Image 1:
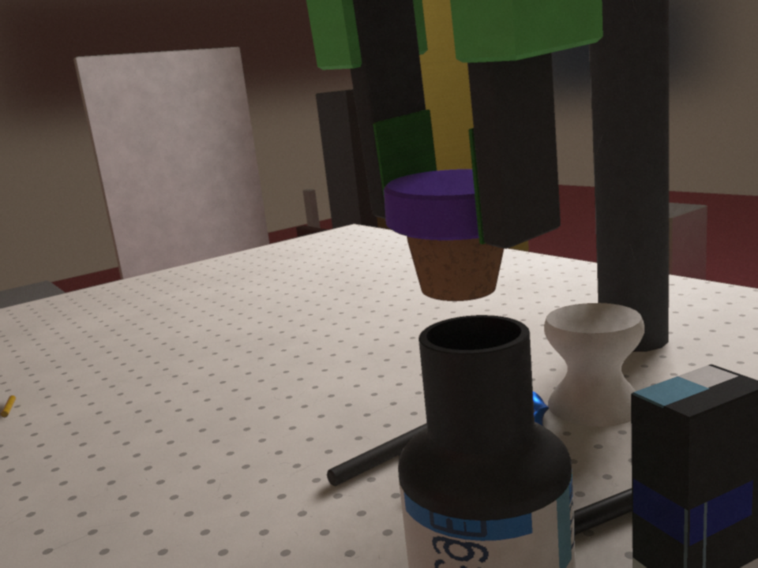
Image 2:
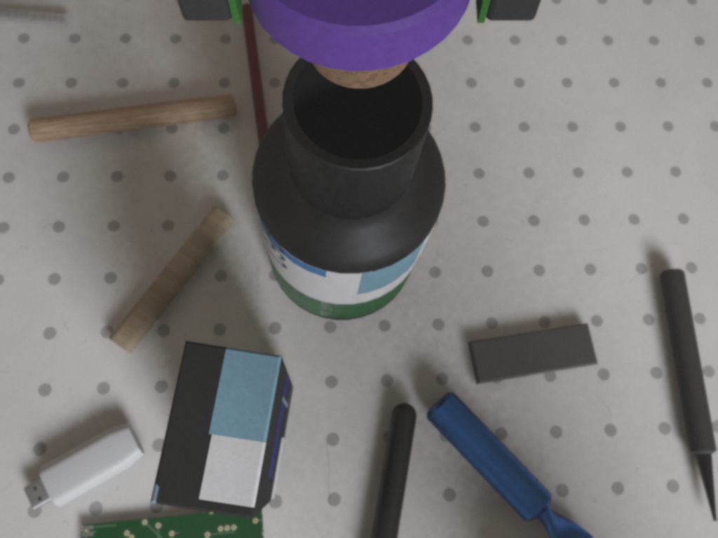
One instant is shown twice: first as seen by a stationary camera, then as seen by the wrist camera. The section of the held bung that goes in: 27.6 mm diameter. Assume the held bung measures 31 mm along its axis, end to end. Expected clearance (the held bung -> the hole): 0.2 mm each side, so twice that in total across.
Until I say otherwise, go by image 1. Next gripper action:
Tilt the held bung's upper end 2 degrees to the left and 3 degrees away from the viewer, pivoting on its lower end. Shift the held bung 3.4 mm to the right and 3.4 mm away from the viewer. Then slide it straight in.
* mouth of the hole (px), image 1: [473, 332]
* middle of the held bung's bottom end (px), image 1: [458, 288]
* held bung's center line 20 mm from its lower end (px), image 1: [455, 220]
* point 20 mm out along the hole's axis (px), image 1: [468, 267]
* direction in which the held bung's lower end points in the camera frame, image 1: [0.07, 0.94, 0.32]
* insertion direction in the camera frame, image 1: [0.11, 0.96, 0.27]
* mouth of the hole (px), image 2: [358, 99]
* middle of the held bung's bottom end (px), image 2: [360, 39]
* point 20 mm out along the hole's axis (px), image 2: [364, 46]
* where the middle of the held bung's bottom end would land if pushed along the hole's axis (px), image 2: [356, 80]
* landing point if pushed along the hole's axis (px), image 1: [462, 337]
